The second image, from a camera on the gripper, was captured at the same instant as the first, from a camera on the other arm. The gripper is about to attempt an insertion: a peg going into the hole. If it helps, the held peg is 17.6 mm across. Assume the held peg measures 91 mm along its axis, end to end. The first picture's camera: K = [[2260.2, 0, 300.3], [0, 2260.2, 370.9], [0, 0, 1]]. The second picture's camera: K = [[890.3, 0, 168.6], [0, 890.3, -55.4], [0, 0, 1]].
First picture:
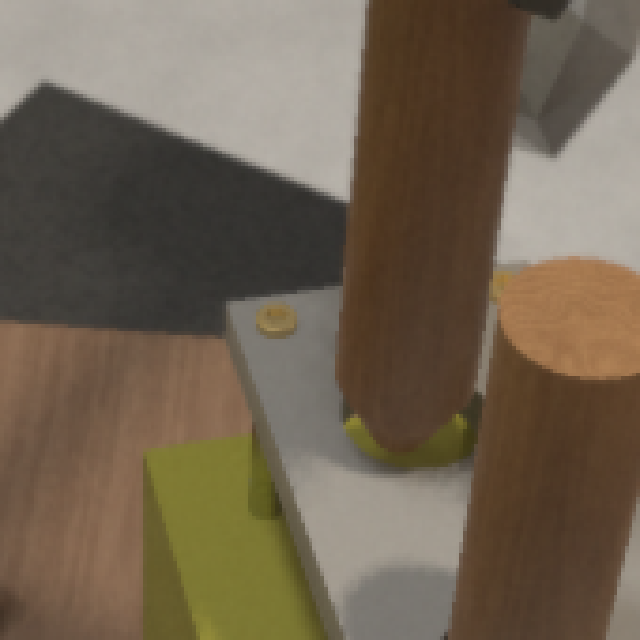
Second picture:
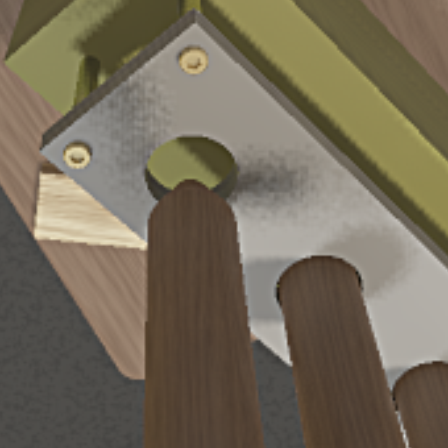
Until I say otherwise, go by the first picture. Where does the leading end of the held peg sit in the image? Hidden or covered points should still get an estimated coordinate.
(398, 433)
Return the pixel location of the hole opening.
(415, 414)
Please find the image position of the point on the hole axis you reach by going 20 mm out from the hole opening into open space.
(429, 298)
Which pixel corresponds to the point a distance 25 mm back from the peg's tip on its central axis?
(416, 287)
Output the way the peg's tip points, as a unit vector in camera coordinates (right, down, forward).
[-0.05, 0.71, 0.70]
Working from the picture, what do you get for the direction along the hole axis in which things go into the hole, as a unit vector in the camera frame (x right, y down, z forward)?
[-0.05, 0.71, 0.70]
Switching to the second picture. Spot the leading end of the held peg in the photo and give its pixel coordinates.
(190, 192)
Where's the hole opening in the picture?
(191, 174)
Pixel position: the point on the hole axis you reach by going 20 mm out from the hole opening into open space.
(195, 241)
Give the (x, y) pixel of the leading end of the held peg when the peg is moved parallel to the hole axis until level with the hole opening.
(190, 192)
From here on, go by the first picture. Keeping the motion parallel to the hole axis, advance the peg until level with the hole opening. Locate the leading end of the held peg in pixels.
(398, 434)
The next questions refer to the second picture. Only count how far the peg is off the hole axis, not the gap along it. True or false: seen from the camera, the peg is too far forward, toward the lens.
False
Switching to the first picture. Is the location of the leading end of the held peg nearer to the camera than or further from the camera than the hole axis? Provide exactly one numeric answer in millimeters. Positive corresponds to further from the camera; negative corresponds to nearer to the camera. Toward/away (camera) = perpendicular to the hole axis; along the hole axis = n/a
-3.9
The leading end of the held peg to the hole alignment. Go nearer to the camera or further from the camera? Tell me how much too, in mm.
further, 3.9 mm
